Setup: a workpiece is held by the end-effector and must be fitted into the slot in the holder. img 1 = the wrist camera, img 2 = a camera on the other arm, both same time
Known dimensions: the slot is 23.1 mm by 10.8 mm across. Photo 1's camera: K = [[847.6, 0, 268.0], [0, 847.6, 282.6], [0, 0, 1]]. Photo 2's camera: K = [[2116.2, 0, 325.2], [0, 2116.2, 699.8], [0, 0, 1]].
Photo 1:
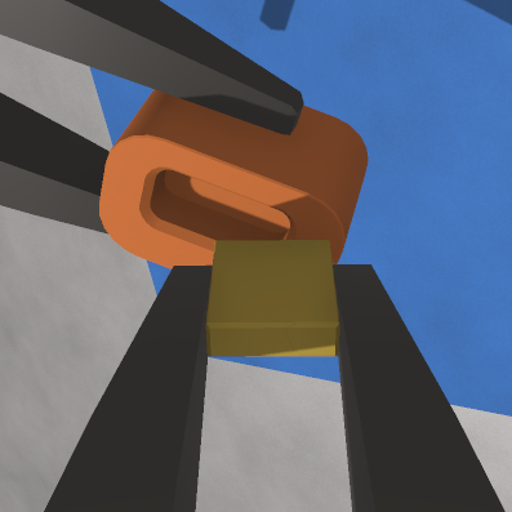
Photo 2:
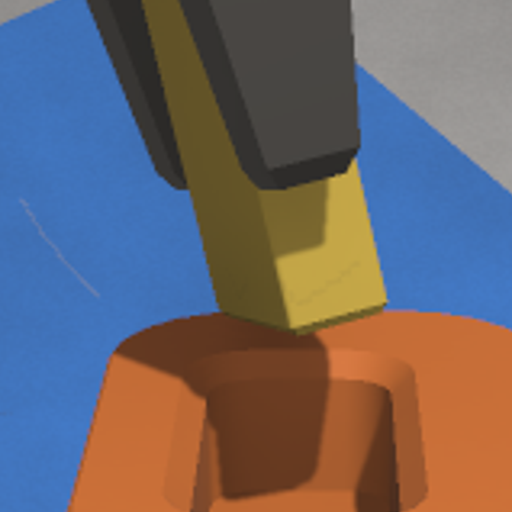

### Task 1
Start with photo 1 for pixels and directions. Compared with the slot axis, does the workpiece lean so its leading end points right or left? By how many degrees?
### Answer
left, 9.7°
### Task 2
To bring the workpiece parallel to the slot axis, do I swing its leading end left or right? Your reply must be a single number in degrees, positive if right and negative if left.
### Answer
9.7
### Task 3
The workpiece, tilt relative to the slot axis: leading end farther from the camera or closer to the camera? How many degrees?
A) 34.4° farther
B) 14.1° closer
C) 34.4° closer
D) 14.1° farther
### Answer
D
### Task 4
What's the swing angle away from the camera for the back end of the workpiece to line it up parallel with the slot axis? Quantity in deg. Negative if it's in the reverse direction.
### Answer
14.1
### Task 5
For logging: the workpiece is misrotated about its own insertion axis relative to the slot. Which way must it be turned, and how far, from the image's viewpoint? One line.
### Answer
clockwise 17.0 degrees
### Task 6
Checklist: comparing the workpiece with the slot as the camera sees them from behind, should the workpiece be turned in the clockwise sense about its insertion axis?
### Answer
Yes
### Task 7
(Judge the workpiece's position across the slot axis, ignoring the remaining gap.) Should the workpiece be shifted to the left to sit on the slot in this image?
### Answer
Yes
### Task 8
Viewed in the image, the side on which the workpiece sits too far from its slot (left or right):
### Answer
Right
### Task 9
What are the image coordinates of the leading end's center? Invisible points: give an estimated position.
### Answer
(272, 254)
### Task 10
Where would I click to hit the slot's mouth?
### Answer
(216, 220)
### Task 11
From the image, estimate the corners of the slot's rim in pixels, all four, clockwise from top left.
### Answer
(155, 169), (292, 221), (274, 268), (144, 219)
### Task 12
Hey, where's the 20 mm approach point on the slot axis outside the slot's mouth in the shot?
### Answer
(177, 301)
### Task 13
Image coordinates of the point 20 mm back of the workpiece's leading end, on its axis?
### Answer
(272, 325)
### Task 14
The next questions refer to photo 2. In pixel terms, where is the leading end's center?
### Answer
(300, 315)
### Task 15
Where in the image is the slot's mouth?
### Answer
(297, 427)
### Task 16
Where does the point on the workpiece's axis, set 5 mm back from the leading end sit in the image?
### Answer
(279, 230)
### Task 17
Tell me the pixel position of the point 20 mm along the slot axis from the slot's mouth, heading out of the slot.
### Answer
(294, 50)
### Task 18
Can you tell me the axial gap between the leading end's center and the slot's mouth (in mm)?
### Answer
3 mm
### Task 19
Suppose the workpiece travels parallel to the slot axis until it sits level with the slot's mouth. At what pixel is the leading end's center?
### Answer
(300, 363)
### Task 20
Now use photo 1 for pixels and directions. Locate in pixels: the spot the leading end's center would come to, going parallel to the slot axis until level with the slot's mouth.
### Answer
(276, 243)
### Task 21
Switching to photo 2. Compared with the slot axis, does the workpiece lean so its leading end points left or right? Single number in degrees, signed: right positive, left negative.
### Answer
13.1
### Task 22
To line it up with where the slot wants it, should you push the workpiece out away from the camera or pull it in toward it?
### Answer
Pull in
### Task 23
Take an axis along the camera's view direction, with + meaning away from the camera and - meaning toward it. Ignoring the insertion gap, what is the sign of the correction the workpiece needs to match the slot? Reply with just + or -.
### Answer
-
